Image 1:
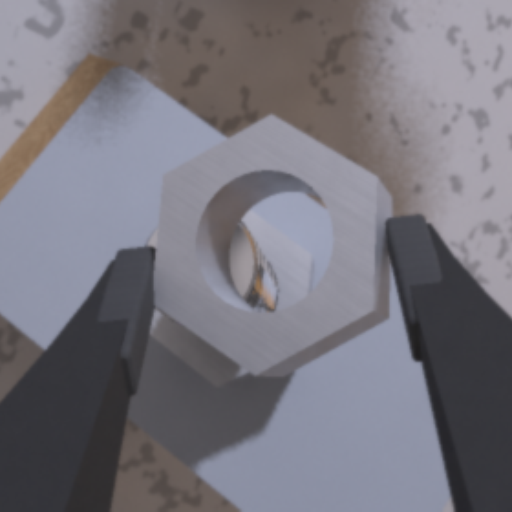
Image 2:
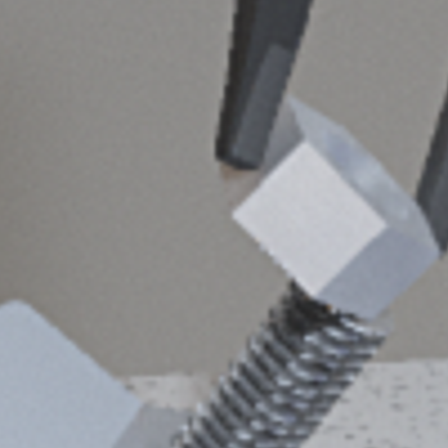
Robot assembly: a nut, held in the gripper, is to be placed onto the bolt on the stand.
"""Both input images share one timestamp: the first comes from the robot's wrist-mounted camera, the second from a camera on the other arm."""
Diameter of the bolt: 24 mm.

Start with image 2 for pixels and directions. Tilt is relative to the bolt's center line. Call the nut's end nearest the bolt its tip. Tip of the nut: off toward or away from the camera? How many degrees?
Toward, 5°

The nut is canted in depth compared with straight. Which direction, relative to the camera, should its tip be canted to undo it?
Away from the camera

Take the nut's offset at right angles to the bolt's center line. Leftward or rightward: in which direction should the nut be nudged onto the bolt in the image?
Rightward

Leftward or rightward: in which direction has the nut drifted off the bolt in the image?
Leftward

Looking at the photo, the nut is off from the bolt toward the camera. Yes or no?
Yes

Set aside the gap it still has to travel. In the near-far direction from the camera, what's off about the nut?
It's too near the camera.

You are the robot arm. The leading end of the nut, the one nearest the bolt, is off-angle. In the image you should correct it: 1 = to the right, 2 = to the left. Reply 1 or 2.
1
